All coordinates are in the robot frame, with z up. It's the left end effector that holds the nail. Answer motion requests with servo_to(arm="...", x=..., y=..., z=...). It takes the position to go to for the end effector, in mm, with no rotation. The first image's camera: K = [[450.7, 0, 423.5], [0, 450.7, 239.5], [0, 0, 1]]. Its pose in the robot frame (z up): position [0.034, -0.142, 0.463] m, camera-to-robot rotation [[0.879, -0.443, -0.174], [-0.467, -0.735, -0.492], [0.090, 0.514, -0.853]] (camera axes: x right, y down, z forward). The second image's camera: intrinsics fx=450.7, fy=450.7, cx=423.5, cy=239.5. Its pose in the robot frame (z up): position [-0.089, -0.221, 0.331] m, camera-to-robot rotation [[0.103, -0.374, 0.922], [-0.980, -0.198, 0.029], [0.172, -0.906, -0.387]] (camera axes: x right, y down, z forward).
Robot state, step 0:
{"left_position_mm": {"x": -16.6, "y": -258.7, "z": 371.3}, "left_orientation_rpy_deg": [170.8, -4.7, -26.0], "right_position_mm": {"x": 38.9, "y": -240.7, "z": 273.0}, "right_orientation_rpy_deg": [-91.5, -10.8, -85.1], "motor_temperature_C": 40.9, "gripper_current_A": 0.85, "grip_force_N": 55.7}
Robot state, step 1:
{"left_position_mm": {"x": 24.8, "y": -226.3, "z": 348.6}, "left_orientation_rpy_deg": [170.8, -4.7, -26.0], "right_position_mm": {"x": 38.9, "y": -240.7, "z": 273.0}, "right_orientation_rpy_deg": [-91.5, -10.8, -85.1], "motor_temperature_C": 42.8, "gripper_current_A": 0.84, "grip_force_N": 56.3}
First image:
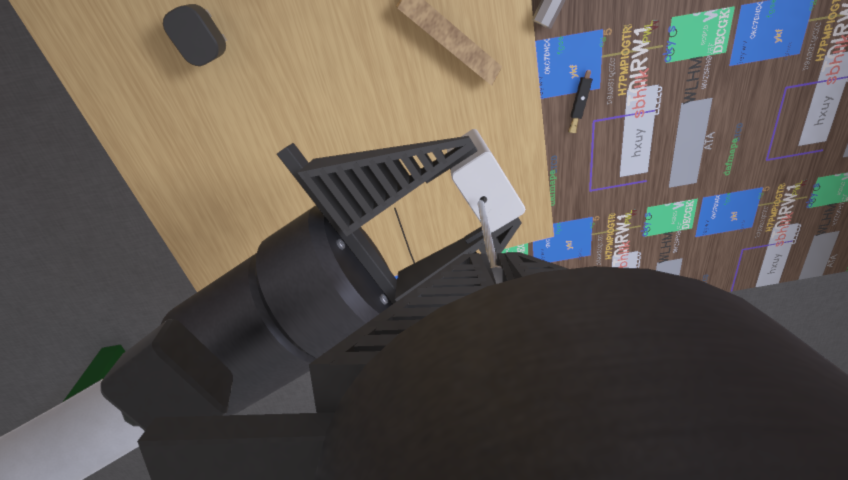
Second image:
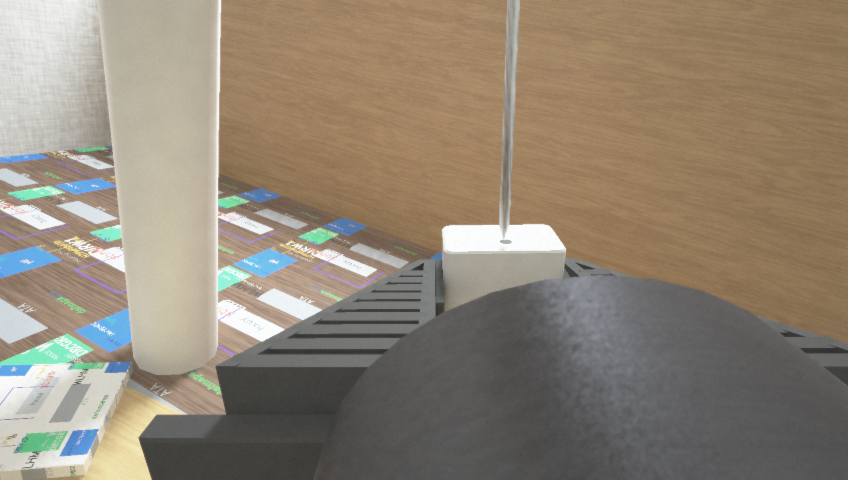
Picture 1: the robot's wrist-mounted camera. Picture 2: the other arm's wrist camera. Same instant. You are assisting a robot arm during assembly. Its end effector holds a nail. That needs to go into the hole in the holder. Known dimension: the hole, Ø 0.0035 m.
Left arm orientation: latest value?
[170.8, -4.7, -26.0]
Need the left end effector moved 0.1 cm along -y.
servo_to(arm="left", x=24.8, y=-227.3, z=348.6)
